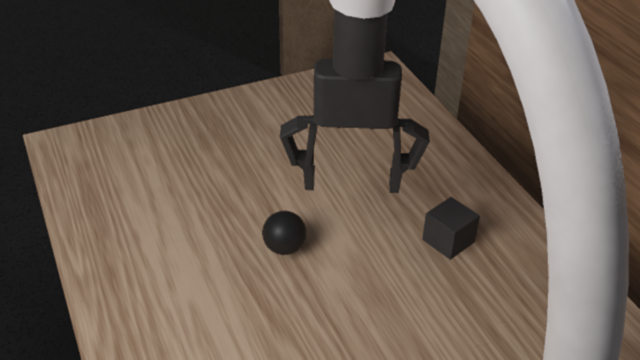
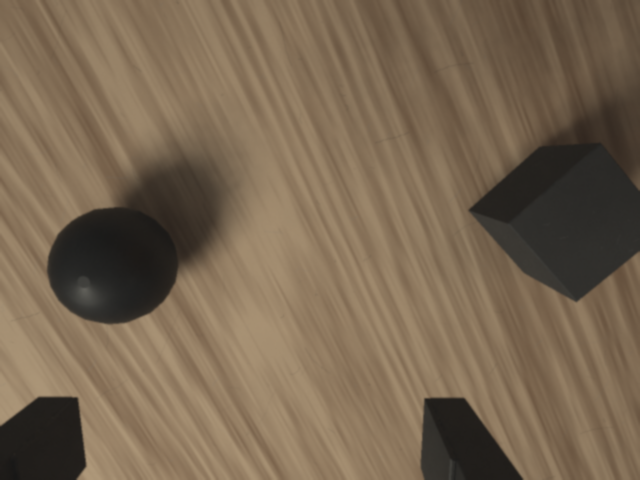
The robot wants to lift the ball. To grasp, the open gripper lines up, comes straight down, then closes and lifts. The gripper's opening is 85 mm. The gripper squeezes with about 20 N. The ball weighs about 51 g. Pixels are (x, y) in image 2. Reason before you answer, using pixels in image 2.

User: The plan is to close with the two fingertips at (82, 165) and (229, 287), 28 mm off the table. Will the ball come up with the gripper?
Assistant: Way in: clear.
The fingers overlap it by 19 mm from their tips.
They only catch its edge, so the first finger pushes it aside.
Answer: No.
